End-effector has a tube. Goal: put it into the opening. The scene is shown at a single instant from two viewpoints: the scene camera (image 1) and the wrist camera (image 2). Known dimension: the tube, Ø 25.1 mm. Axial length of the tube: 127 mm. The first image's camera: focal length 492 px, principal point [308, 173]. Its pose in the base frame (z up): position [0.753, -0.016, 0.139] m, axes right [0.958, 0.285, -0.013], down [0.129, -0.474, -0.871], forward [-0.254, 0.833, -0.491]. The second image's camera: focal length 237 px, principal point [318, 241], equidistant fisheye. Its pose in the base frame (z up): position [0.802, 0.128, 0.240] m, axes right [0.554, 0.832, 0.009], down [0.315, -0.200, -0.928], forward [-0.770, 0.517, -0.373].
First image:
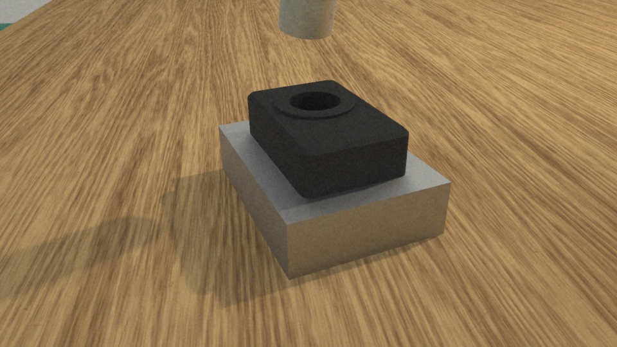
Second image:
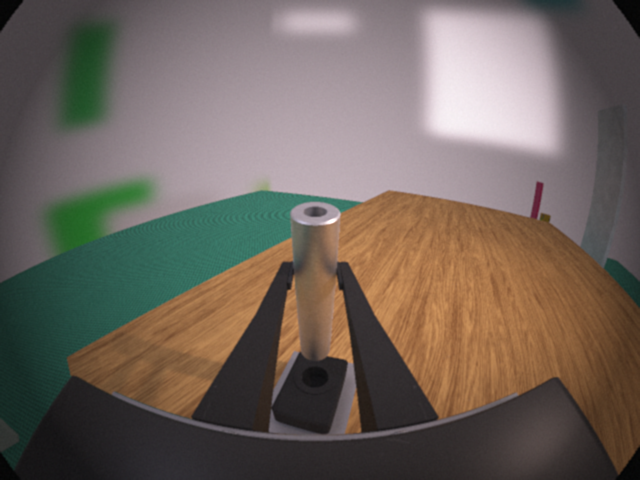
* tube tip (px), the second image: [315, 348]
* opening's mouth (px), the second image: [314, 376]
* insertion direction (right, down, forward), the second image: [-0.01, 0.93, 0.37]
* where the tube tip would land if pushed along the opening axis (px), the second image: [315, 371]
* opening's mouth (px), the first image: [314, 100]
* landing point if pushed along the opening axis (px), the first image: [306, 96]
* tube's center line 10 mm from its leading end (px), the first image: [307, 6]
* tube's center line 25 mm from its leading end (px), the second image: [315, 332]
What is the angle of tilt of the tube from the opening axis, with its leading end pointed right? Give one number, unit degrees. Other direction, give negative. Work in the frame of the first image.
-7
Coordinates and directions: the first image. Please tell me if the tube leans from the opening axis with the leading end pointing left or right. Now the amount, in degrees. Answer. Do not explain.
7° left
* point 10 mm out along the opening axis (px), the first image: [314, 80]
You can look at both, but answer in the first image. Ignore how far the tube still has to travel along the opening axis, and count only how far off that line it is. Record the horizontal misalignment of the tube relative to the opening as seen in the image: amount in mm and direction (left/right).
4 mm left
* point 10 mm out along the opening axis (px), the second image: [314, 370]
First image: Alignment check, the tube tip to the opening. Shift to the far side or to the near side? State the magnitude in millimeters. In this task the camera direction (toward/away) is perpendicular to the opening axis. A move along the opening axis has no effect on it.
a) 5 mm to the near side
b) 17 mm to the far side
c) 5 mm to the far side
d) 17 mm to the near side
a
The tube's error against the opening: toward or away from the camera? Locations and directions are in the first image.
Away
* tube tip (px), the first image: [305, 28]
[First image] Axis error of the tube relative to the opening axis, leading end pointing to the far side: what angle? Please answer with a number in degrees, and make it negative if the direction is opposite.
+9
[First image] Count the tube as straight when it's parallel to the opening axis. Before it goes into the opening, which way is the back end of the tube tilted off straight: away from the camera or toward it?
The back end is tilted 9° toward the camera.
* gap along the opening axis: 34 mm
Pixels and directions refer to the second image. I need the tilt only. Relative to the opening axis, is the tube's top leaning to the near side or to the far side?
near side
